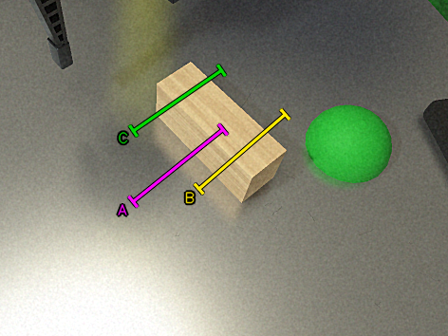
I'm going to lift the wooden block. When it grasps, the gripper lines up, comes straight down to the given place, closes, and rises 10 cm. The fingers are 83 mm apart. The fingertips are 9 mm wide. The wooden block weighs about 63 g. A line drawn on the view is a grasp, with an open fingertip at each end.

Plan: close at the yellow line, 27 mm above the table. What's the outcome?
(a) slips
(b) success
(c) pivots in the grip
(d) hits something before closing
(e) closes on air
b
